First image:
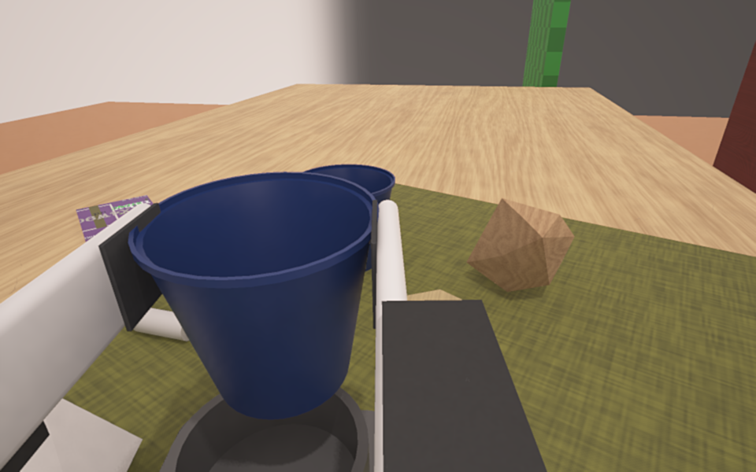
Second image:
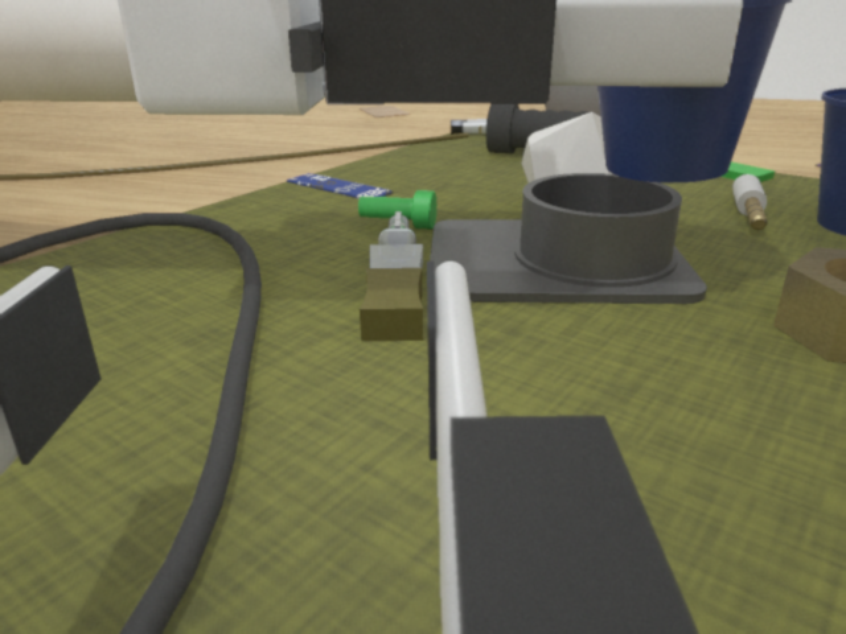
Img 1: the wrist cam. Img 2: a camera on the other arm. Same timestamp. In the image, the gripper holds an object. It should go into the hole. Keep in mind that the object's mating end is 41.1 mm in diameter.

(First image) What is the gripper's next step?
Tilt the object's upper end 2° further from the camera, pivoting on its lower end. Move the object 8.1 mm to the left and 20.1 mm nearer to the camera. Then push it straight in.
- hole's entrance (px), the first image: [269, 444]
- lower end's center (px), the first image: [285, 364]
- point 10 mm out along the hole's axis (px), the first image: [265, 420]
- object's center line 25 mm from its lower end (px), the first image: [275, 302]
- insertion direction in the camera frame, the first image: [0.01, 0.90, 0.44]
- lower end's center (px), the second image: [665, 167]
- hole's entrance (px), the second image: [600, 192]
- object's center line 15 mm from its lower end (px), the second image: [670, 124]
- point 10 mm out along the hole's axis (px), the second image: [603, 165]
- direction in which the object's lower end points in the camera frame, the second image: [0.06, 0.89, 0.45]
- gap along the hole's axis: 9.7 mm
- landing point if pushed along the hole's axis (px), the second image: [661, 193]
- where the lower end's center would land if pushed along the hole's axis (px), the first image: [288, 386]
